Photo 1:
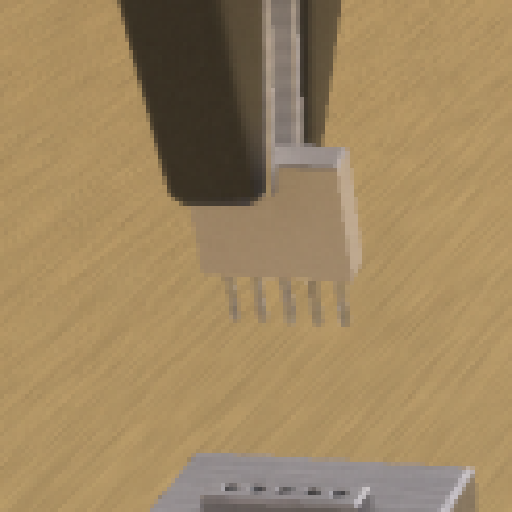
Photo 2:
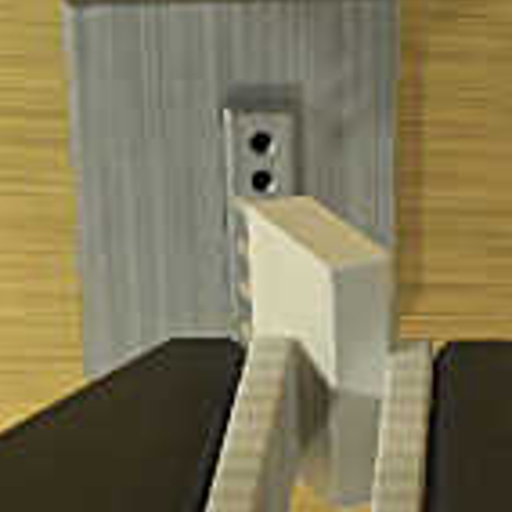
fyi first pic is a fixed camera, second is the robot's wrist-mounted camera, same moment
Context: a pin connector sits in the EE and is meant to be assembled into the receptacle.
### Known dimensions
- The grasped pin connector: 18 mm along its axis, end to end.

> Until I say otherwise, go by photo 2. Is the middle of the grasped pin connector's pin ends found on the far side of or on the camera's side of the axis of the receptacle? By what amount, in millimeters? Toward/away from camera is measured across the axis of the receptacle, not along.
camera's side, 2 mm
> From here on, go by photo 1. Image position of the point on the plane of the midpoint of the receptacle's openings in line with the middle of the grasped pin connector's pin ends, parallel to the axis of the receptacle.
[304, 477]
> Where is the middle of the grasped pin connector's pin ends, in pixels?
[290, 321]
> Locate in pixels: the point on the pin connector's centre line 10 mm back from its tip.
[276, 227]
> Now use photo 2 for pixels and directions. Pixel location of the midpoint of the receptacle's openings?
[263, 219]
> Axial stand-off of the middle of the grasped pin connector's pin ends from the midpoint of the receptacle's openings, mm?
15 mm
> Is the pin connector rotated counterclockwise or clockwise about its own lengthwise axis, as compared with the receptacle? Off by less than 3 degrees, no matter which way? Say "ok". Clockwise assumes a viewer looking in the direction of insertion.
ok
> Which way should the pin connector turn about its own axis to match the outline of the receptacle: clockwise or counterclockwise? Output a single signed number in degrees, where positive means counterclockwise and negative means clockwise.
-1
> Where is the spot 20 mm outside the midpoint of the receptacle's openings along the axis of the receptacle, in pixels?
[306, 327]
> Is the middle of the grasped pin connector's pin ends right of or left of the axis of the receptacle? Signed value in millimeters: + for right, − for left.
-2
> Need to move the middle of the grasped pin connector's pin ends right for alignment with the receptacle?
yes
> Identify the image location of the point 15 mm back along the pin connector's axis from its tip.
[343, 370]
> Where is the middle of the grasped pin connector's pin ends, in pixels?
[247, 287]
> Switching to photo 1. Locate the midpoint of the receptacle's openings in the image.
[285, 490]
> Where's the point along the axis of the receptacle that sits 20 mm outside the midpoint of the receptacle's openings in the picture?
[266, 282]
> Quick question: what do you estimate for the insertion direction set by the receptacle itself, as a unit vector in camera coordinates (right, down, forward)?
[0.02, 0.93, 0.37]
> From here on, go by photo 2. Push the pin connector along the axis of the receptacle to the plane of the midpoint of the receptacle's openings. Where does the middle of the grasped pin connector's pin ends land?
[220, 208]
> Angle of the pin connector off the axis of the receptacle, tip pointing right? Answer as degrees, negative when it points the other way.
-13
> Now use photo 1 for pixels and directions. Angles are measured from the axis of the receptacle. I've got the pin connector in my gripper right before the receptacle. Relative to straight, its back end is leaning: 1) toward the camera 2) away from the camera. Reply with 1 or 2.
1
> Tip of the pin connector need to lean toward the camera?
Yes
